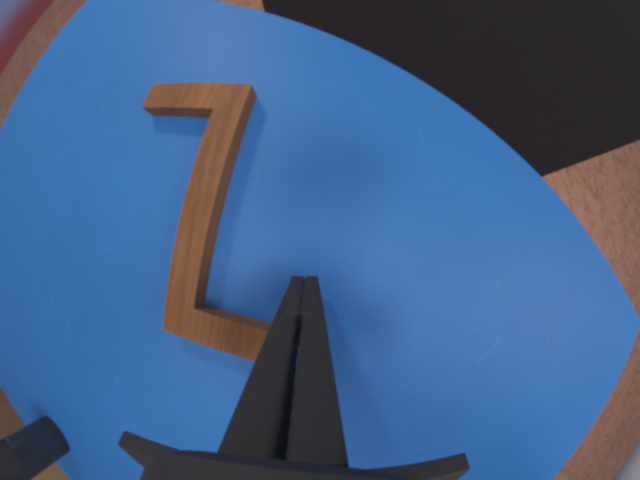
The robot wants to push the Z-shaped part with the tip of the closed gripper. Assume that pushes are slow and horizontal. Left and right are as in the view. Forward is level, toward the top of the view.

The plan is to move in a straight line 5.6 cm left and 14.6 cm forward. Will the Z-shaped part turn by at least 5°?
Yes

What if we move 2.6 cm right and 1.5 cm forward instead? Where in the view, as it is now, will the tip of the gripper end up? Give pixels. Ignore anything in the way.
[355, 264]
